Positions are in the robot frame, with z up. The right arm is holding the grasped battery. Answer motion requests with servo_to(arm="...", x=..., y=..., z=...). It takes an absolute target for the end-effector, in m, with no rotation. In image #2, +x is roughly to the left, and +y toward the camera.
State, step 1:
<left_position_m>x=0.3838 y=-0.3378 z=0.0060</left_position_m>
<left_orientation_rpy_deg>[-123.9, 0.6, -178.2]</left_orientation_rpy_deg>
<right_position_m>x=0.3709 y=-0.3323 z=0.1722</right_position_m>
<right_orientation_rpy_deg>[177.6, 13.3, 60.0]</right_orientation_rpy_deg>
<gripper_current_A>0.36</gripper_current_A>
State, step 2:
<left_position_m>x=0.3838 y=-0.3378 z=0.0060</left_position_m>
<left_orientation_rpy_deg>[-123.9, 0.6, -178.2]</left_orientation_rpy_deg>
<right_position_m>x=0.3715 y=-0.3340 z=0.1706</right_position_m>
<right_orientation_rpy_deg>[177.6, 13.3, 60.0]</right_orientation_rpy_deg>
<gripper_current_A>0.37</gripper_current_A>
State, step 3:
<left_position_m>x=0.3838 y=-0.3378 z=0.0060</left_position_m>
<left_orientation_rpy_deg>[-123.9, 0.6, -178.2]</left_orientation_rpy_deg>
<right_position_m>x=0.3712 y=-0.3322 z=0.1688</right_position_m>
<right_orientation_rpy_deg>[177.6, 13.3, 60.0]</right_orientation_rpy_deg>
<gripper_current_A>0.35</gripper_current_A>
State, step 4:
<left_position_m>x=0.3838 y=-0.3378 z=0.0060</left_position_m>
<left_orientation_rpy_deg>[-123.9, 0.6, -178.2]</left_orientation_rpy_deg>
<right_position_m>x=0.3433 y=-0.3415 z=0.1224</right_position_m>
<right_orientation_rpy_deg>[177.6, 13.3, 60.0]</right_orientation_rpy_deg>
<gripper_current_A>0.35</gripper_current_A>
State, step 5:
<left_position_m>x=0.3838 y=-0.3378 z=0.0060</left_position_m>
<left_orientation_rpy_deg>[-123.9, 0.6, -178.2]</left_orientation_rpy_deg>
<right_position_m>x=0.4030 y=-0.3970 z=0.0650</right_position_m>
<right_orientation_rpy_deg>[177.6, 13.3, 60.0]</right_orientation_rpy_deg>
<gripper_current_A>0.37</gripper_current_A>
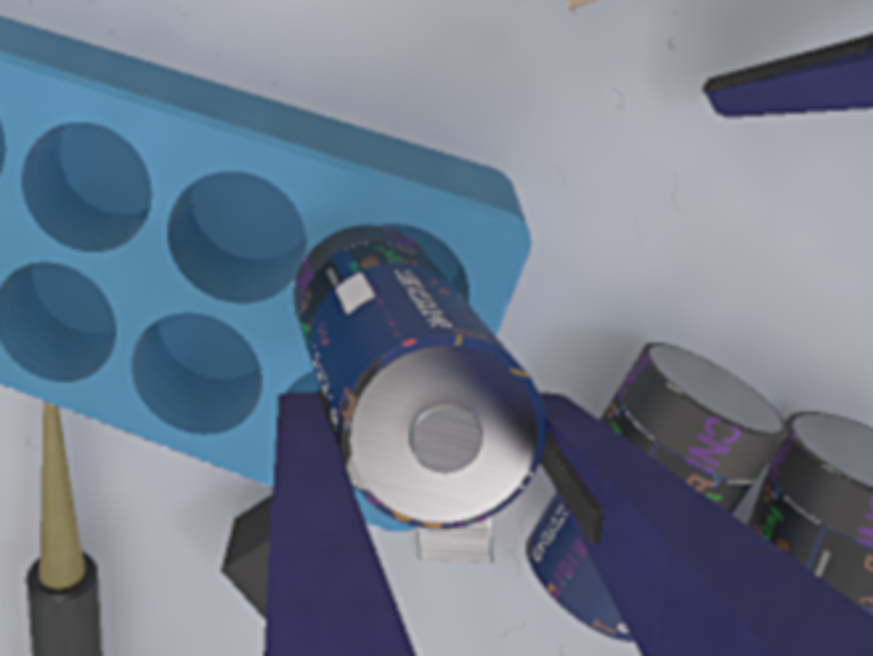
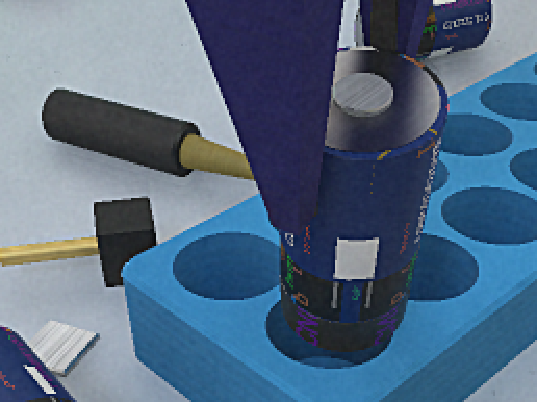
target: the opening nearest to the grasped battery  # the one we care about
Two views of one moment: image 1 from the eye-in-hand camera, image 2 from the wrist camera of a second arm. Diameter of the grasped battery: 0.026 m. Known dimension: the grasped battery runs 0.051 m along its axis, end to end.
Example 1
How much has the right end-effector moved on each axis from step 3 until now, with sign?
x=0.0318 y=-0.0648 z=-0.1038
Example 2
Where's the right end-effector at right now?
x=0.4030 y=-0.3970 z=0.0650
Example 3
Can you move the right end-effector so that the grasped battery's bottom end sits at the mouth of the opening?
servo_to(arm="right", x=0.4058, y=-0.3929, z=0.0619)
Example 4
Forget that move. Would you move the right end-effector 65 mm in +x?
servo_to(arm="right", x=0.4680, y=-0.3970, z=0.0650)
